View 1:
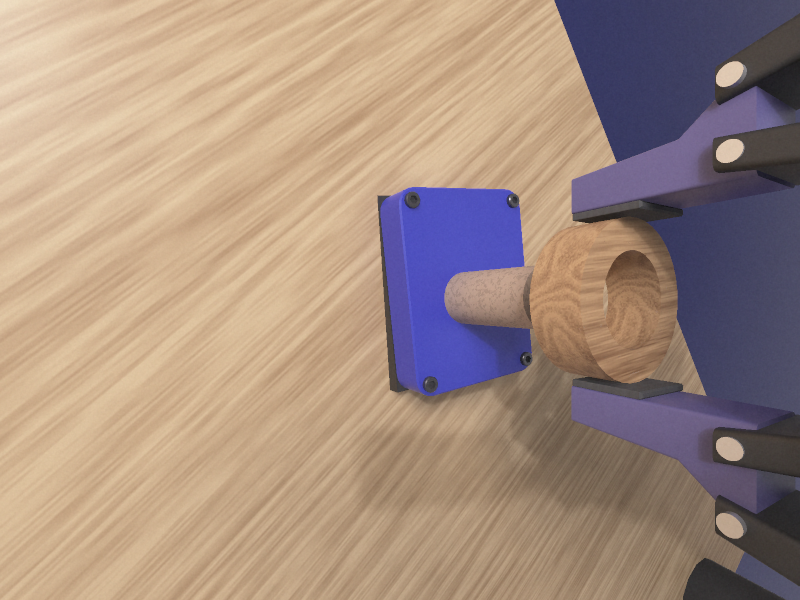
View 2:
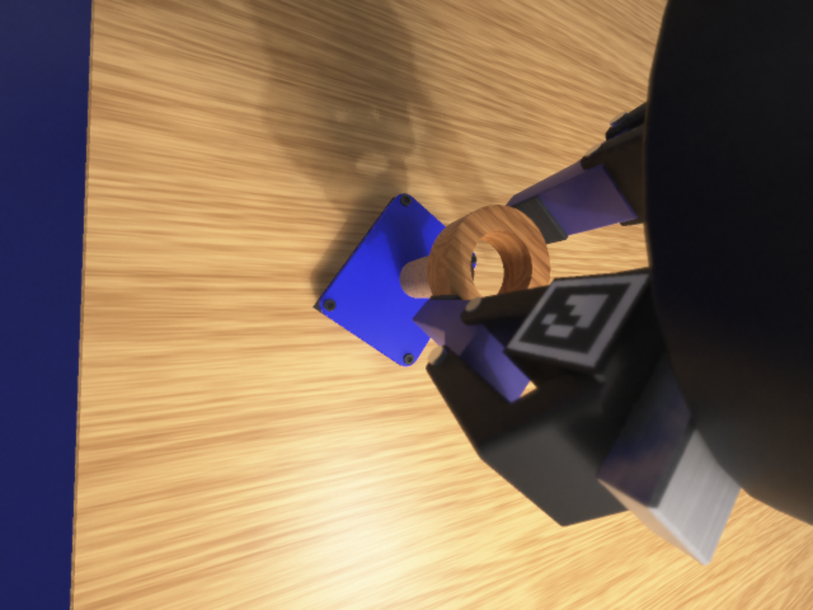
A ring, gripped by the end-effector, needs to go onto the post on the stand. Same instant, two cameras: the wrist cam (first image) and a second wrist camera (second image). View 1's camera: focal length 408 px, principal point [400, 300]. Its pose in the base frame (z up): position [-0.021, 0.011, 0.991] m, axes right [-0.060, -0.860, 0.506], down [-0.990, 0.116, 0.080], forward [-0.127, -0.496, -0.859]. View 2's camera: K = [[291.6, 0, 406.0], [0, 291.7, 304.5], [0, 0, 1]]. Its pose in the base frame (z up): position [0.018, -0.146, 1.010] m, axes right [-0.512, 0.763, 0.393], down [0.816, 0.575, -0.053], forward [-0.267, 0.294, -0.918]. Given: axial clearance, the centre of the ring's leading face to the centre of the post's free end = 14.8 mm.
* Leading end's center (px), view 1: [580, 299]
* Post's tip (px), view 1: [546, 297]
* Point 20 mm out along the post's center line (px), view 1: [601, 296]
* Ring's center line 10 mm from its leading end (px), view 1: [612, 299]
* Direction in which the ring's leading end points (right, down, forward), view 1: [-0.50, 0.00, 0.87]
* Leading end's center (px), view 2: [476, 272]
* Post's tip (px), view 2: [453, 272]
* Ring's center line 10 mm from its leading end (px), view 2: [492, 269]
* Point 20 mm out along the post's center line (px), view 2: [479, 268]
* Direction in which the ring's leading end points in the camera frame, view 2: [-0.35, -0.01, 0.94]
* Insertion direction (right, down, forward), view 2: [-0.35, -0.01, 0.94]
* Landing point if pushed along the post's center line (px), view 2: [458, 275]
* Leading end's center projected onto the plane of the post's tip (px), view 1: [541, 299]
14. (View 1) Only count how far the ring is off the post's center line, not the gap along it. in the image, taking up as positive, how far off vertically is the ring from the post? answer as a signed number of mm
-0.9 mm
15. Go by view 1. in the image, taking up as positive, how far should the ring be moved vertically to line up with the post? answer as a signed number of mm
+0.9 mm
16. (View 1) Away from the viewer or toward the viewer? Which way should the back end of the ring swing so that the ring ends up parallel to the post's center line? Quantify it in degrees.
0°
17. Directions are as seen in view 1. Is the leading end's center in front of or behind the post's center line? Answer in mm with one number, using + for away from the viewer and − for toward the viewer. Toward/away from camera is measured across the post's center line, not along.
-2.3
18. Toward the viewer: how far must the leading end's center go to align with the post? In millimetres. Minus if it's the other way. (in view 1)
-2.3
